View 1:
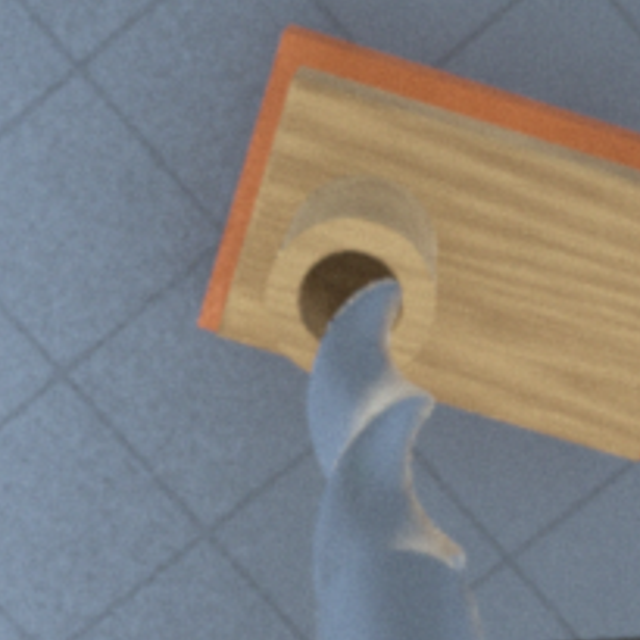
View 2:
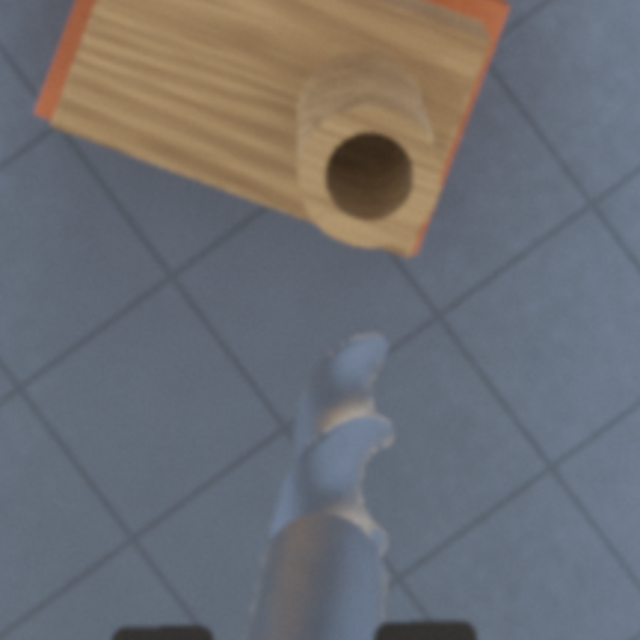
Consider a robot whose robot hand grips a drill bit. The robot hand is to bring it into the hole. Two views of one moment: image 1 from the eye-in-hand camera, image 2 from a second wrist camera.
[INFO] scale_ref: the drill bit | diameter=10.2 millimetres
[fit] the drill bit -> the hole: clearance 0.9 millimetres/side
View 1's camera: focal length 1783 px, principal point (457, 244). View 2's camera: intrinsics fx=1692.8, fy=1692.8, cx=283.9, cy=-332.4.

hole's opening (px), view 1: (350, 301)
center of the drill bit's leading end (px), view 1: (361, 322)
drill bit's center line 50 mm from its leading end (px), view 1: (394, 606)
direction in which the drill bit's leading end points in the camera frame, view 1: [-0.09, -0.32, 0.94]
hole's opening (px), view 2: (369, 176)
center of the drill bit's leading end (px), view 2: (352, 370)
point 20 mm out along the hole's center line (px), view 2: (376, 229)
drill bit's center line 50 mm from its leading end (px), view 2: (324, 568)
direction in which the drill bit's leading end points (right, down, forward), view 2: [0.09, 0.09, 0.99]
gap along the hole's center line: 40.9 mm
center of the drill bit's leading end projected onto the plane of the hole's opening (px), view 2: (342, 236)
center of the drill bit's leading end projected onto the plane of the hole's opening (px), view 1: (378, 229)
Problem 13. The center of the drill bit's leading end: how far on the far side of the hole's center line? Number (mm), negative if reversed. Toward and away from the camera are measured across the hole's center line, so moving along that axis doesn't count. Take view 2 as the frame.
7.7
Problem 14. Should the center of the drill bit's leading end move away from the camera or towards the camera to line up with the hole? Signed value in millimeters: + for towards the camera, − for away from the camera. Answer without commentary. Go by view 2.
7.7
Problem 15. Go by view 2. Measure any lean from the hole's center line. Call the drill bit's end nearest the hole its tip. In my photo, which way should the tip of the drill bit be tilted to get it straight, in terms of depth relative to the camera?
Toward the camera
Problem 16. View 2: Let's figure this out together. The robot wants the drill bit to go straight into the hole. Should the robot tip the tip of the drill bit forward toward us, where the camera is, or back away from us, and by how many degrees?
Forward toward us, 7 degrees.
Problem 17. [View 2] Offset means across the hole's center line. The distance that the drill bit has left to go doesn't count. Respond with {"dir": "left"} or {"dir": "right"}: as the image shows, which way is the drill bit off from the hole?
{"dir": "left"}
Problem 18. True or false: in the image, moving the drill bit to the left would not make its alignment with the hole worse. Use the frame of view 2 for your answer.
False
